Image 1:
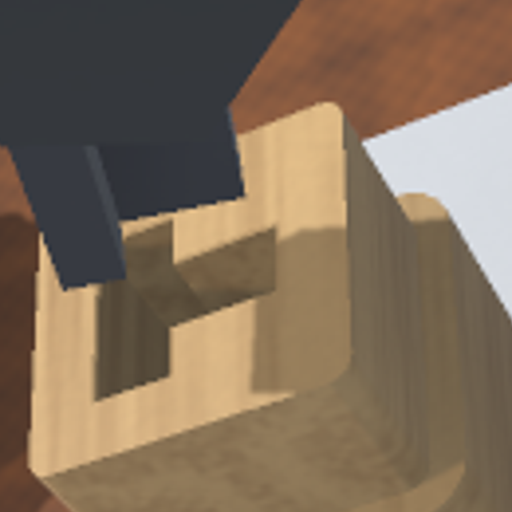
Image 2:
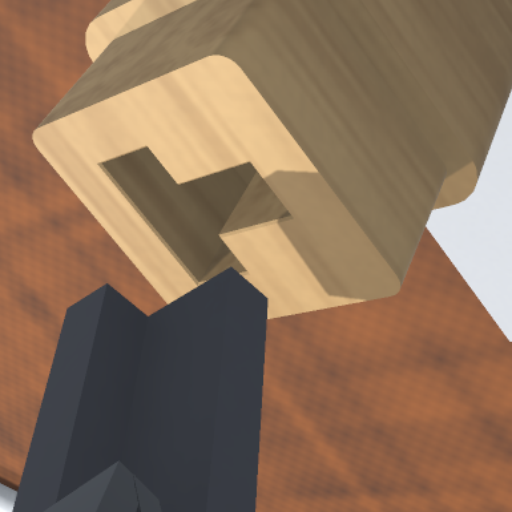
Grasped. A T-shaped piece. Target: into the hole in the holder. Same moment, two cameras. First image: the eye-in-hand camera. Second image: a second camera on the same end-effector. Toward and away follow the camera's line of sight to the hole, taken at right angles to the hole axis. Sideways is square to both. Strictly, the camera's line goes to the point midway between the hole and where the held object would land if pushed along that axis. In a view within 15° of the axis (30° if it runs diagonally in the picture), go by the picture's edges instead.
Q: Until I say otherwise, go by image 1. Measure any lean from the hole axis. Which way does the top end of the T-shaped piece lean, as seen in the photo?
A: Right

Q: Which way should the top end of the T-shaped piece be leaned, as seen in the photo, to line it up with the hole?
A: Left

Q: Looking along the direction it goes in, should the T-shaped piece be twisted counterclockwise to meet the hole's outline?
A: No.

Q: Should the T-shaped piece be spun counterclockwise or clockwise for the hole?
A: Clockwise

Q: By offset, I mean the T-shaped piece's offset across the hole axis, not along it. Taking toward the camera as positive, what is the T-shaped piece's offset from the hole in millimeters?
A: 2.2 mm

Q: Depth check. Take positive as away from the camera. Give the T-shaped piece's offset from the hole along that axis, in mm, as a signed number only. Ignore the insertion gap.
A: -2.2

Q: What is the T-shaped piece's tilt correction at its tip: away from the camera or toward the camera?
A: The tip needs 16° toward the camera.

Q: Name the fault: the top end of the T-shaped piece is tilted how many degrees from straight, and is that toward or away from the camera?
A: 16 degrees toward the camera
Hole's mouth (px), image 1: [184, 288]
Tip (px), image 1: [148, 194]
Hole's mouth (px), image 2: [206, 208]
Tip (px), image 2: [186, 316]
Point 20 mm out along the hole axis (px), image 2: [33, 484]
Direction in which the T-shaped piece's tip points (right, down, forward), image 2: [0.08, -0.53, 0.84]
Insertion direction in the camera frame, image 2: [0.42, -0.56, 0.72]
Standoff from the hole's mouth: 8.2 mm
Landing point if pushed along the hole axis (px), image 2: [245, 216]
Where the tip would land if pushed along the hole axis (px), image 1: [223, 293]

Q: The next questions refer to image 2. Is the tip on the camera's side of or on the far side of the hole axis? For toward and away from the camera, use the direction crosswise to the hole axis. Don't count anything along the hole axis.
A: Camera's side
